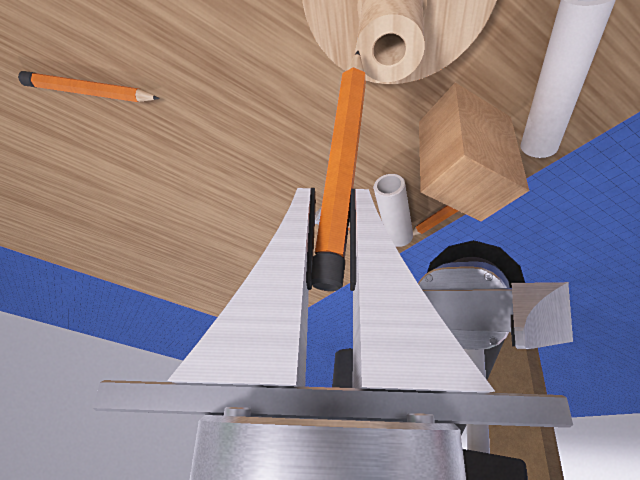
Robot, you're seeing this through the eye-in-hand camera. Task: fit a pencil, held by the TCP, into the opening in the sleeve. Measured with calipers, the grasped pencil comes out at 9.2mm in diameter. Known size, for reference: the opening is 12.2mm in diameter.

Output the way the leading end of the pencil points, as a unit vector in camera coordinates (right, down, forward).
[0.14, -0.91, 0.39]
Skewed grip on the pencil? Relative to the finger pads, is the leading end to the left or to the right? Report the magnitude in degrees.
6° right
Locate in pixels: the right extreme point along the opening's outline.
(405, 51)
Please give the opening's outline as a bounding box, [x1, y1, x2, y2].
[373, 34, 405, 66]
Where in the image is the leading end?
(357, 51)
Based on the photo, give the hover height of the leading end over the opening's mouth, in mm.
5.1
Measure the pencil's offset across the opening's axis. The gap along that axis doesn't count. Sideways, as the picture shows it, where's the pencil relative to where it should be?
Too far left
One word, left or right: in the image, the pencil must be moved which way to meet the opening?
right
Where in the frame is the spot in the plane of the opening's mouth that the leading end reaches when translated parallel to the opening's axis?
(358, 44)
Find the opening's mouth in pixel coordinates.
(389, 50)
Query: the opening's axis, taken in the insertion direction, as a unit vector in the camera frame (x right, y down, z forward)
[0.13, -0.82, 0.56]
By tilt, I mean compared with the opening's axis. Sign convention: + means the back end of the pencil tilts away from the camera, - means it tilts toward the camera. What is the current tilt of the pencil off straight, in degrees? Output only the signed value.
+11
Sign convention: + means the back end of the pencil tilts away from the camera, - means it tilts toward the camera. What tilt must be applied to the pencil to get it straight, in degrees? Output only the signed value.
-11
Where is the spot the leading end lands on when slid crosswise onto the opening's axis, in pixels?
(389, 58)
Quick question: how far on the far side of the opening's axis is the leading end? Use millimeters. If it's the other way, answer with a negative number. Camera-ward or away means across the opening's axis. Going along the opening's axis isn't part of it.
-1.9
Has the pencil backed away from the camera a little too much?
No
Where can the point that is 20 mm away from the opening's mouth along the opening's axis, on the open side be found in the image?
(387, 81)
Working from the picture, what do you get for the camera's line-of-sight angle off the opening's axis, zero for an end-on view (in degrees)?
28
